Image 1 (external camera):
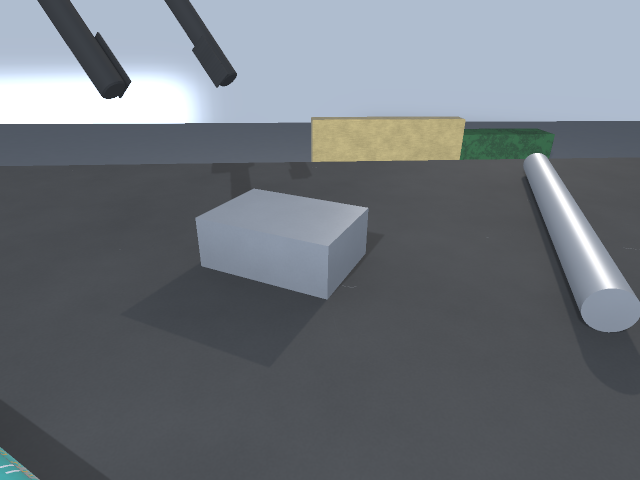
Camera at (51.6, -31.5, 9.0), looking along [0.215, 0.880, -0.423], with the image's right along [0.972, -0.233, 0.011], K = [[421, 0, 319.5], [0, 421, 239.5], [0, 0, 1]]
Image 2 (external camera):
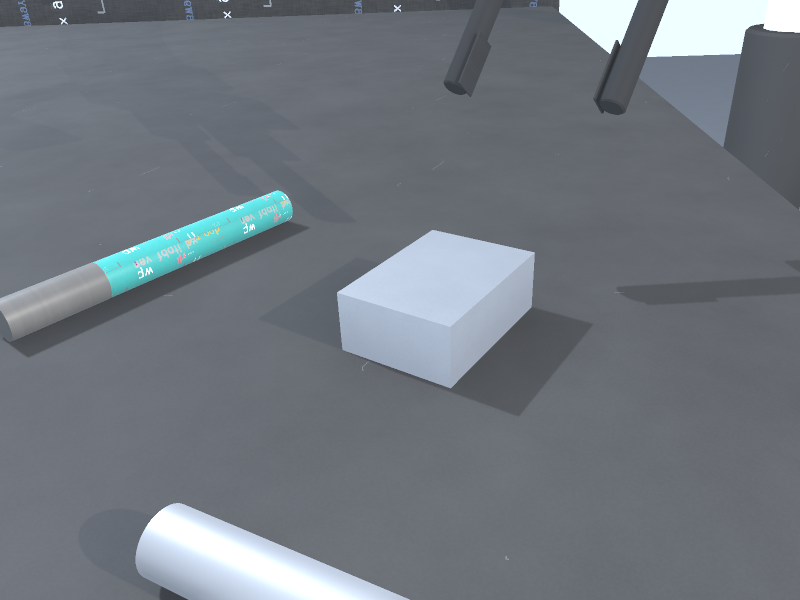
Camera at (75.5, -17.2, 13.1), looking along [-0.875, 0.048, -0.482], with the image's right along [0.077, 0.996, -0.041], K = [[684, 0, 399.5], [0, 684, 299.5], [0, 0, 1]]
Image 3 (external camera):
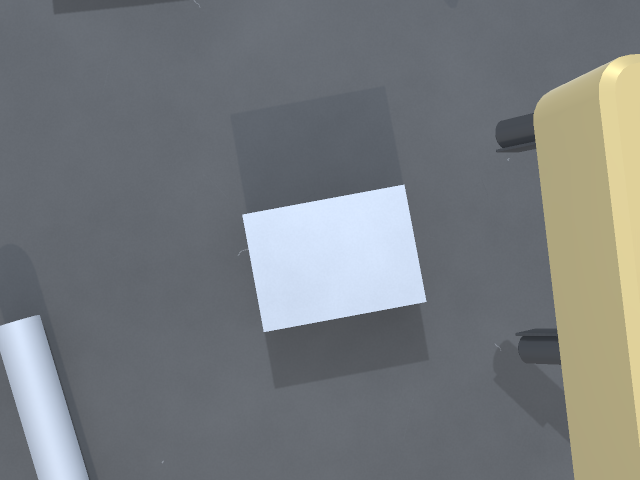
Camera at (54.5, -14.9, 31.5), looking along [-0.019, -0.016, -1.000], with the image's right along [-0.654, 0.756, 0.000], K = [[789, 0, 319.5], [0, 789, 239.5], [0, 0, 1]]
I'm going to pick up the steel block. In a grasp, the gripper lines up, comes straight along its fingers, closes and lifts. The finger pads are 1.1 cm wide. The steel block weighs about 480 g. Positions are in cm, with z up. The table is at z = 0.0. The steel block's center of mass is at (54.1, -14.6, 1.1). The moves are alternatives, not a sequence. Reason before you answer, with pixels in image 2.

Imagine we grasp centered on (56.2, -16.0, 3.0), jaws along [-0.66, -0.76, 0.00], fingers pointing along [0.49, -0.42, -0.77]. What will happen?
Open fingertips: (340, 264) and (479, 306)
Their height above the table: 3.0 cm
Way in: clear.
Between the pads: nothing. They close 0.5 cm short of it.
Answer: The fingers miss it, and close on air.

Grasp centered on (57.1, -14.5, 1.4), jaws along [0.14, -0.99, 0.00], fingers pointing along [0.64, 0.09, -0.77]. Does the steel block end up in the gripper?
Open fingertips: (368, 349) and (534, 324)
Their height above the table: 1.4 cm
Way in: clear.
The fingers overlap it by 1.6 cm from their tips.
They meet a corner or a slope.
That's too steep for friction to hold.
Answer: No

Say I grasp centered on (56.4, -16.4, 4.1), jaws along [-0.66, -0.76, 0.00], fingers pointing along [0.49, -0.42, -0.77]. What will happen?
Open fingertips: (323, 237) and (465, 277)
Their height above the table: 4.1 cm
Way in: clear.
Between the pads: nothing. They close 2.3 cm to the side of it.
Answer: The fingers miss it, and close on air.

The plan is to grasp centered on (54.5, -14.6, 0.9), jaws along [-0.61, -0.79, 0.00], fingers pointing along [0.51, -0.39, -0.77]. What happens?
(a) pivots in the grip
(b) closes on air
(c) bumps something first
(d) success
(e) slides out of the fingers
Open fingertips: (377, 293) and (510, 331)
Their height above the table: 0.9 cm
Way in: clear.
The fingers overlap it by 2.3 cm from their tips.
Width at the pads: 4.3 cm
Once gripped, the pads press on it head-on.
Weight: about 480 g
Center of mass: (440, 300)
The pads can hold that.
Answer: d

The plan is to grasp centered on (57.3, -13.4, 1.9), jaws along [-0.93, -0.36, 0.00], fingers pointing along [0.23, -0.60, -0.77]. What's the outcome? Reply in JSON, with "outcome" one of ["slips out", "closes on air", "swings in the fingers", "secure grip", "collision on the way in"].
Open fingertips: (448, 290) and (542, 370)
Their height above the table: 1.9 cm
Way in: a finger hits the steel block at (472, 273).
Answer: {"outcome": "collision on the way in"}
